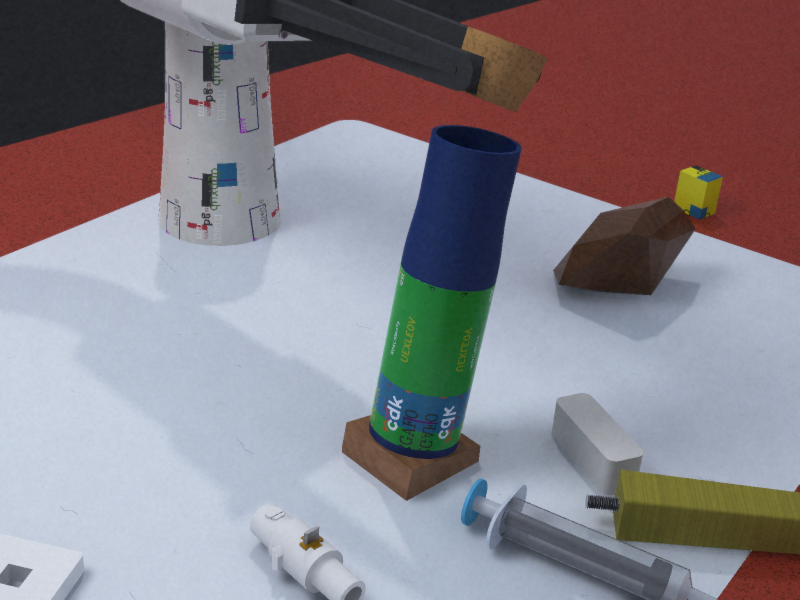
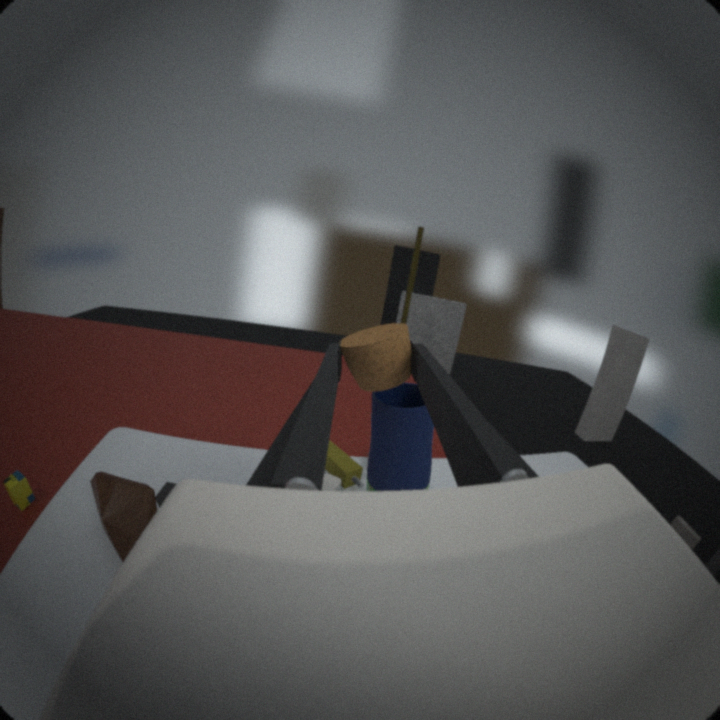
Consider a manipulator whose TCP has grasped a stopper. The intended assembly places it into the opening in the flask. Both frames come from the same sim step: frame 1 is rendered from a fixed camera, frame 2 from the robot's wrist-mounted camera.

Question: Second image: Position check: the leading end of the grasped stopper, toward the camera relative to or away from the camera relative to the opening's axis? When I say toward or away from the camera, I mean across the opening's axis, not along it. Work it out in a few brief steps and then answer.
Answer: The second image: leading end at [384, 379], opening at [404, 394]
The first image: leading end at [485, 99], opening at [476, 139]
Let g be the gap along the axis, d the offset away from the second image's camera, and s the offset to the right in the second image
s ≈ -10.8 mm
In the second image it looks 7.2 mm out along the axis: 0.91 g + 0.41 d + 0.01 s = 7.2
In the first image it looks 0.0 mm across the axis (right is positive): 0.72 d - 0.7 s = 0.0
Solving: g = 12.8 mm, d = -10.5 mm
Answer: Toward

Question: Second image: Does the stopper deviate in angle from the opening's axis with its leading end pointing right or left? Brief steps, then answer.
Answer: Leading end at [384, 379]
20 mm back along its center line: [375, 342]
If it were straight, that would be at [385, 341]
The difference has a component of 10.7 px left
At about 2.05 px/mm, that's 10.7 / 2.05 = 5.2 mm
Its rear end leans asin(5.2 / 20) = 15° that way, so its leading end points right
Answer: Right
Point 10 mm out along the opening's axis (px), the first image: [482, 114]
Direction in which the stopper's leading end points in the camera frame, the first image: [-0.36, 0.91, 0.20]
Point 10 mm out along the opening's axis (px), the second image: [405, 377]
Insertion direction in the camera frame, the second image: [0.00, 0.95, 0.31]
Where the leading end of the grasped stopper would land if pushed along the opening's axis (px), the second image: [384, 402]
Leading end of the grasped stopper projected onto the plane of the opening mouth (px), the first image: [478, 130]
